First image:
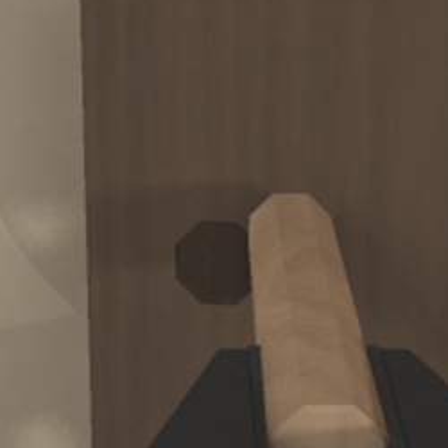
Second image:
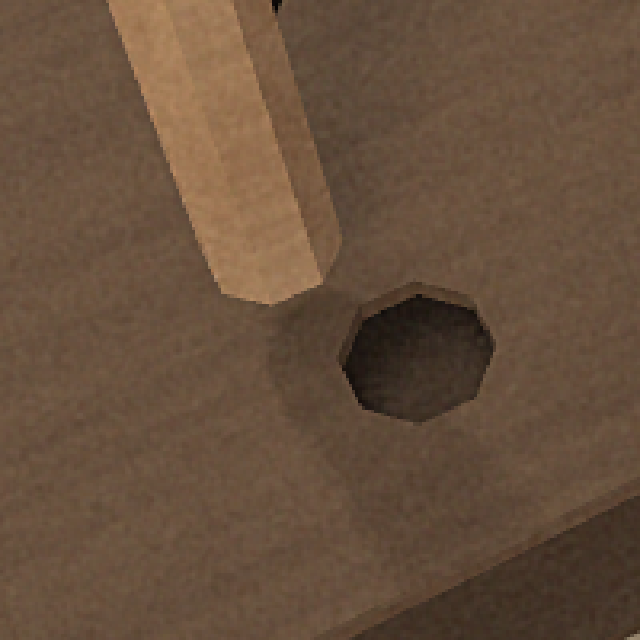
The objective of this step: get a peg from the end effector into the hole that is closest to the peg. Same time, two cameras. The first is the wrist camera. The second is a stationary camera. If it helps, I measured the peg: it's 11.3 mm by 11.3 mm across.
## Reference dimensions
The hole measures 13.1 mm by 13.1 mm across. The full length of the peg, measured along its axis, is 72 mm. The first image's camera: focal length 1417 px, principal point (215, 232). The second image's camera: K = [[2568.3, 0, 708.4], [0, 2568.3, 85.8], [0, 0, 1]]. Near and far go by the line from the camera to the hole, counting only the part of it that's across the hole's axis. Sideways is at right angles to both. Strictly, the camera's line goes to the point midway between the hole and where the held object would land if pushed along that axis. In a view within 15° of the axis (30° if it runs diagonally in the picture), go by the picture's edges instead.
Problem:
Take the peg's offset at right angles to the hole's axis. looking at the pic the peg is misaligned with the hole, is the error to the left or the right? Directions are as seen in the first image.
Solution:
to the right

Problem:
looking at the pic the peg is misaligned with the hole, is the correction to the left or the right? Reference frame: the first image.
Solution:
to the left

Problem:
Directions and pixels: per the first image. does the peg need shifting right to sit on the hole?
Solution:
no

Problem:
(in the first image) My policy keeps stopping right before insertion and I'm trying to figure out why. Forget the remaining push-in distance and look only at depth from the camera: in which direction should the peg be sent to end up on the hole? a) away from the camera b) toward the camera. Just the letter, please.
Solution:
a

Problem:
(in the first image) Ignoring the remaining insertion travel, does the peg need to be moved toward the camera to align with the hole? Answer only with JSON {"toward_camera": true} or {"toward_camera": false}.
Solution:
{"toward_camera": false}

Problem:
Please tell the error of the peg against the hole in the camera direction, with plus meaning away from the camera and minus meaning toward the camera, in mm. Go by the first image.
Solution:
-11.1 mm

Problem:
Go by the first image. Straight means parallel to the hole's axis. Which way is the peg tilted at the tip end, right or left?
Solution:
Left
